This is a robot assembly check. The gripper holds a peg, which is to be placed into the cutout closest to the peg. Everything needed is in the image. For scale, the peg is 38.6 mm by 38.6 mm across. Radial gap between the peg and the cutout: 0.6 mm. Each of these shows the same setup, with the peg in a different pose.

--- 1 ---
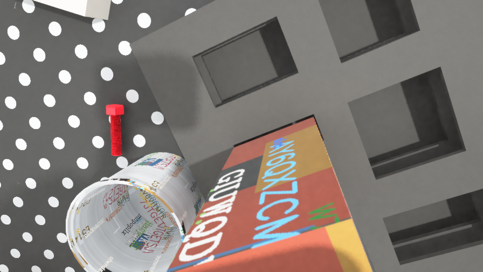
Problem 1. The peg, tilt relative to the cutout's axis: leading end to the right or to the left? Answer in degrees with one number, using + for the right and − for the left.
0
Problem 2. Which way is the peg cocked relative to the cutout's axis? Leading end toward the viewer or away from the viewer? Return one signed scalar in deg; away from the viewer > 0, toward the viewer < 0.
0
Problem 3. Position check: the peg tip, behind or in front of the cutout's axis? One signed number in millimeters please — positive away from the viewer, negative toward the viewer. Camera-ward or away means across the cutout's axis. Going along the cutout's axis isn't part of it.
0.1
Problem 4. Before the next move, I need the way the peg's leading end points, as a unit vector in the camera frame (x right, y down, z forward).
[0.14, -0.26, 0.96]

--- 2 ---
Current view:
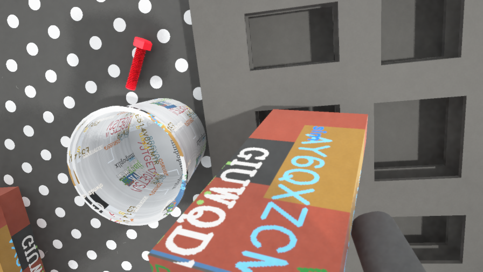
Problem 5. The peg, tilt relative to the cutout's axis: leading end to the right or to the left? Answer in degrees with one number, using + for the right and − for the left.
17
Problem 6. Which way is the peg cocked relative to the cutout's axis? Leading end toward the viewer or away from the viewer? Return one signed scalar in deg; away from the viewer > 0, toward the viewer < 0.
-8
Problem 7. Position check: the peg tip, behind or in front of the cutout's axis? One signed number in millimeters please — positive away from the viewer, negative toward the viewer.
-1.0
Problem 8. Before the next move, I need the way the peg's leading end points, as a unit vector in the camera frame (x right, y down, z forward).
[0.39, -0.42, 0.82]
